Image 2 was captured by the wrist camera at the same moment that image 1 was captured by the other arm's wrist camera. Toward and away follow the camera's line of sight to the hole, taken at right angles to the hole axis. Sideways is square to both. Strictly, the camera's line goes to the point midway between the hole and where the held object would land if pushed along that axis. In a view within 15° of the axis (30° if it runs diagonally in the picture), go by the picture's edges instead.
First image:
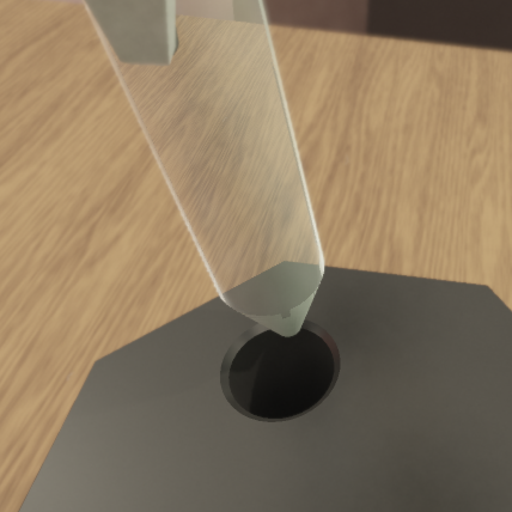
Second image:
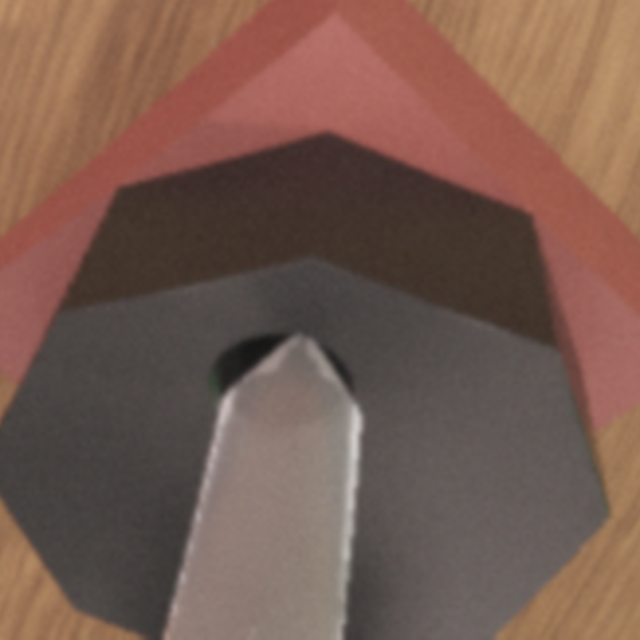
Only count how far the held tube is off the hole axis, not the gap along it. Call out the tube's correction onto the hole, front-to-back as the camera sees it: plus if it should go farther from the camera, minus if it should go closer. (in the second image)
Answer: +9.1 mm

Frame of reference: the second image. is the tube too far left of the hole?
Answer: no

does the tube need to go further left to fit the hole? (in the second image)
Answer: yes

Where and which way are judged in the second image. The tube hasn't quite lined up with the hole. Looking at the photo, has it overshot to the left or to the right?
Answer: It has overshot to the right.
